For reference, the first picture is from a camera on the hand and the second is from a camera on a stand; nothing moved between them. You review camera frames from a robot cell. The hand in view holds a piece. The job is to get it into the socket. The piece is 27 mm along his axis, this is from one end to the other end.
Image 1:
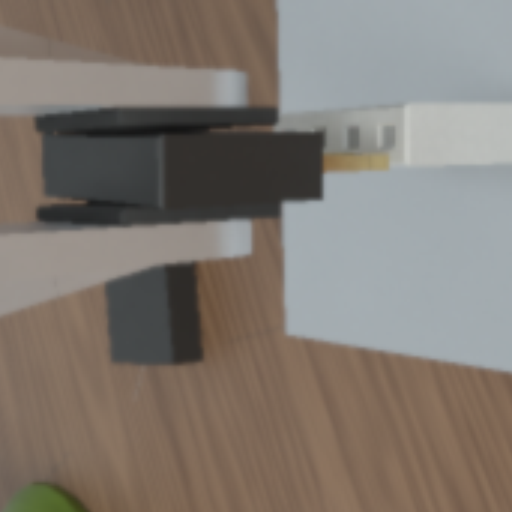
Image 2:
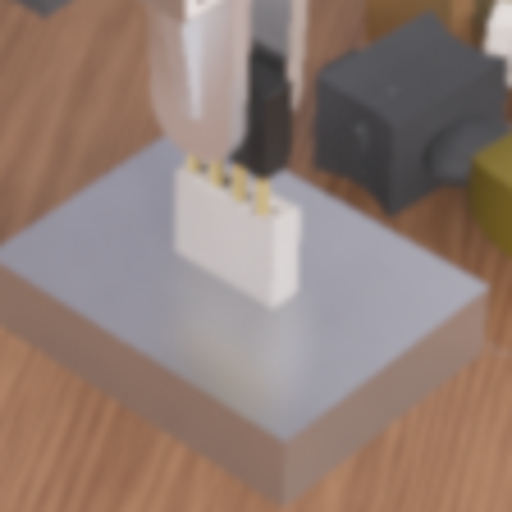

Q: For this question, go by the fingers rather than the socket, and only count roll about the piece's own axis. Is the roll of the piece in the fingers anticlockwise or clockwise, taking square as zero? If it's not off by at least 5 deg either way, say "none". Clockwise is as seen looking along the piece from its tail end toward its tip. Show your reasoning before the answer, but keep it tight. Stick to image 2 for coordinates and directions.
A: Across its tip, its midline runs from (190, 168) to (265, 216)
Square in the fingers, that would run from (189, 169) to (267, 215)
So it's rolled about 3° clockwise
Answer: none
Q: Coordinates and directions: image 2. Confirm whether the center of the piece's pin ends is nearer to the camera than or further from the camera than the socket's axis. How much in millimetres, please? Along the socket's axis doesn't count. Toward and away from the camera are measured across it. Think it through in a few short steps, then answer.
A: Image 2: tip at (227, 192), socket at (237, 187)
Image 1: tip at (332, 159), socket at (334, 138)
Let g be the gap along the axis, d the offset away from image 2's camera, and s the offset to the right in image 2
s ≈ -1.5 mm
In image 2 it looks -0.8 mm out along the axis: 0.77 g + 0.64 d = -0.8
In image 1 it looks 2.1 mm across the axis (down is positive): -0.74 d - 0.68 s = 2.1
Solving: g = 0.2 mm, d = -1.5 mm
Answer: nearer, 1.5 mm
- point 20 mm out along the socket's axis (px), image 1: (164, 140)
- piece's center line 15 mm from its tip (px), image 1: (209, 164)
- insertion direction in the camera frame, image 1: [0.82, -0.03, 0.57]
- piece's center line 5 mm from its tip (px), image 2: (228, 168)
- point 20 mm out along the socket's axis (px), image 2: (238, 88)
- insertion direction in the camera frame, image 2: [0.04, 0.78, 0.63]
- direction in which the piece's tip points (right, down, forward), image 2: [0.04, 0.77, 0.64]
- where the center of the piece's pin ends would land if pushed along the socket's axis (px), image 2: (227, 193)
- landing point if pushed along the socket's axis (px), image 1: (334, 159)
